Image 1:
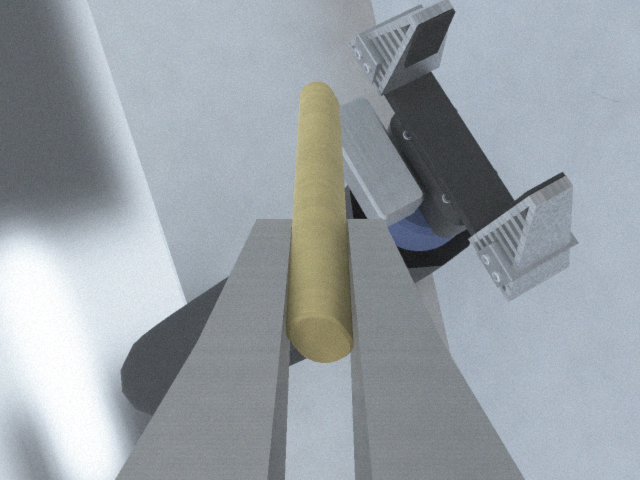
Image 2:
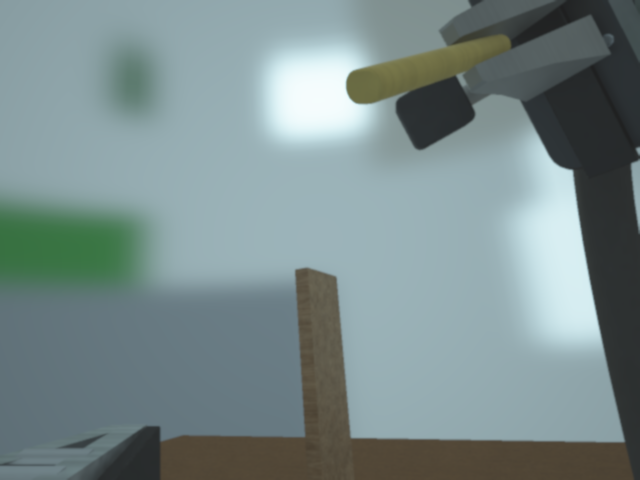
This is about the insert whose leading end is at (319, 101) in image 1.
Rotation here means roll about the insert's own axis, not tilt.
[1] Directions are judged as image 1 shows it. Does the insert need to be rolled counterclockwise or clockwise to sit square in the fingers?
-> Clockwise

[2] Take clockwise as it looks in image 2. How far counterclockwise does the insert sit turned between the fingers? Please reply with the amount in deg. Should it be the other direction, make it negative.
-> -29.2

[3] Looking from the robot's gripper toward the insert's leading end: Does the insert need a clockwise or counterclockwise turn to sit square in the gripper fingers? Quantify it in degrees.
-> Clockwise, 29.2°
